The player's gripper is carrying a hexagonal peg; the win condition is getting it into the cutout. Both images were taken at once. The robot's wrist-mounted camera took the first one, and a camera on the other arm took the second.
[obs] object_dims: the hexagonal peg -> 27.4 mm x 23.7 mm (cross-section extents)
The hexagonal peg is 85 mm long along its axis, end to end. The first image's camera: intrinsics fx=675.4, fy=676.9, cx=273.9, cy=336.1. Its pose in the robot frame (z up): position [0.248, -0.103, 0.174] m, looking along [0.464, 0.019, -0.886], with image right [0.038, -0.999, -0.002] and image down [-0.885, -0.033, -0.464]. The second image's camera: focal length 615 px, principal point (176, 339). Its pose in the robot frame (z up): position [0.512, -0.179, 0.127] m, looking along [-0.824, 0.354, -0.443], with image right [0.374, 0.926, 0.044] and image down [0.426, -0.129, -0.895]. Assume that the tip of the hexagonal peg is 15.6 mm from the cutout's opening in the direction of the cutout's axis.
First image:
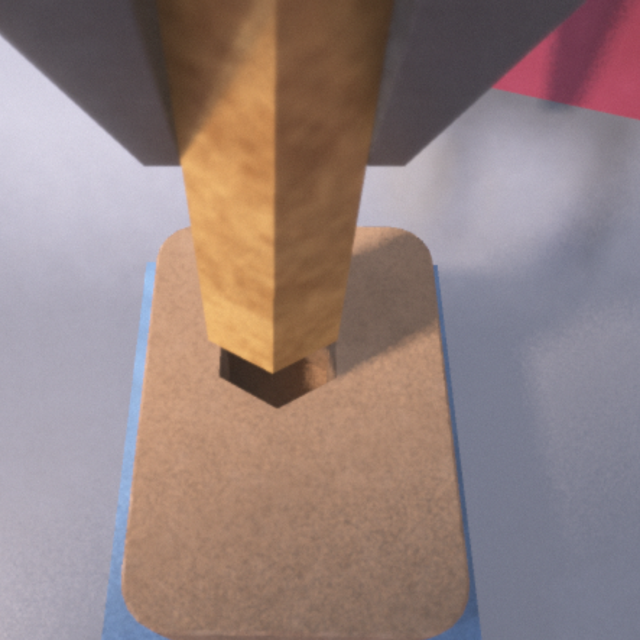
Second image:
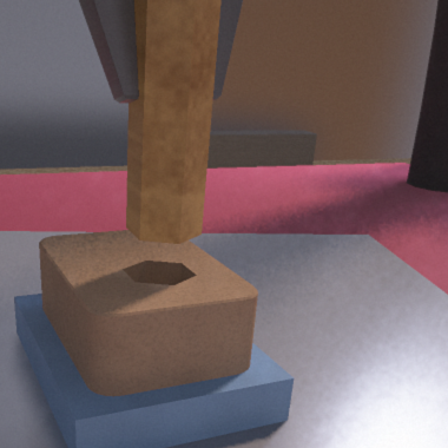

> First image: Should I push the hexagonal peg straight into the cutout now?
Not yet. Swing the hexagonal peg's upper end 3° to the near side, pivoting on its leading end. Move the hexagonal peg 1 mm right. Then guide it straight in.
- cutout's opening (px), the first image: (278, 346)
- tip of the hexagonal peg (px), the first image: (272, 309)
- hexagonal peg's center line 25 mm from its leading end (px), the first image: (273, 222)
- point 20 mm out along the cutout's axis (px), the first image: (278, 297)
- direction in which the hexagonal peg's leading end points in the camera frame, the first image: [-0.01, 0.51, 0.86]
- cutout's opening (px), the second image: (159, 272)
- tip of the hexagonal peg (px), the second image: (163, 230)
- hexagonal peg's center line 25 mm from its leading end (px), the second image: (167, 160)
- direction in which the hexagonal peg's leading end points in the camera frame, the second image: [-0.06, 0.87, 0.49]
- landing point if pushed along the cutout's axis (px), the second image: (162, 272)
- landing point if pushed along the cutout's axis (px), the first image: (273, 346)
